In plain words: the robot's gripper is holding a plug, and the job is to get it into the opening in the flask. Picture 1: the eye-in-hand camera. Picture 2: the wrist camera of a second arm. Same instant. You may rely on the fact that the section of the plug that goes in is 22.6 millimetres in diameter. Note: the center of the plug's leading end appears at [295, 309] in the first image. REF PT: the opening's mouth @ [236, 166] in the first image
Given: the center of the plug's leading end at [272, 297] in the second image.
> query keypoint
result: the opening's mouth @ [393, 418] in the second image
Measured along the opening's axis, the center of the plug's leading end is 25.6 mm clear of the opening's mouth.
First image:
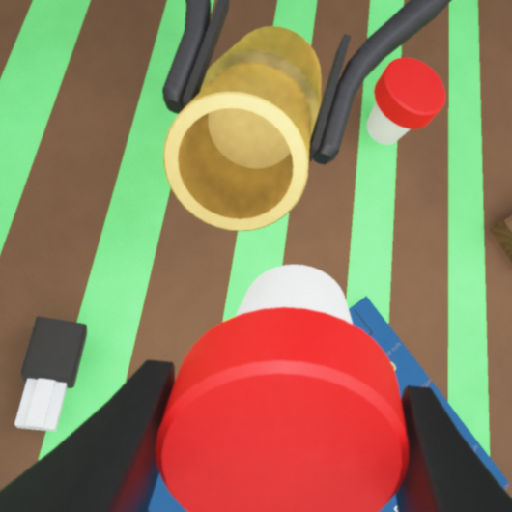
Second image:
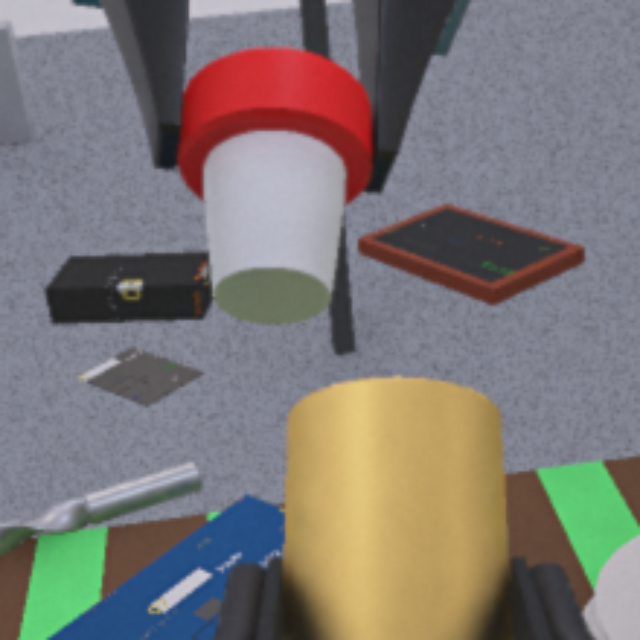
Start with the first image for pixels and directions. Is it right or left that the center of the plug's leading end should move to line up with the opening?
Left

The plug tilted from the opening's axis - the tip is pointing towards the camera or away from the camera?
Towards

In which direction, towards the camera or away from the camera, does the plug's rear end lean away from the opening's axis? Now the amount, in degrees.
Away, 2 degrees

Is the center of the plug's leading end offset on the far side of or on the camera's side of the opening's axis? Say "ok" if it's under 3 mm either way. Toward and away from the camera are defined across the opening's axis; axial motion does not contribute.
Far side

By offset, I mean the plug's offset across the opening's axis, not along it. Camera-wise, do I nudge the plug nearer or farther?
nearer

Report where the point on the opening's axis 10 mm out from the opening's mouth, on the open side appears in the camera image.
[229, 182]

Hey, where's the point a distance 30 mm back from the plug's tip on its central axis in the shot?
[286, 431]

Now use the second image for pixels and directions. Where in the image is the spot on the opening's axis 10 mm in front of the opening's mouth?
[392, 352]

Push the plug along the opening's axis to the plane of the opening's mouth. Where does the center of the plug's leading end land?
[268, 452]

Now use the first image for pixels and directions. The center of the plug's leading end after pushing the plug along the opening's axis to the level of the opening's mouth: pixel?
[300, 248]

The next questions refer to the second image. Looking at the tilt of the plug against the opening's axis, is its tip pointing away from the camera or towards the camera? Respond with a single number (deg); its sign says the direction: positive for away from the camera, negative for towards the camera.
-2

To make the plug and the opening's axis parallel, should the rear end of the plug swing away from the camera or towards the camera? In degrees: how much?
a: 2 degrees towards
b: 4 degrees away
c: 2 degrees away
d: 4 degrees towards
a
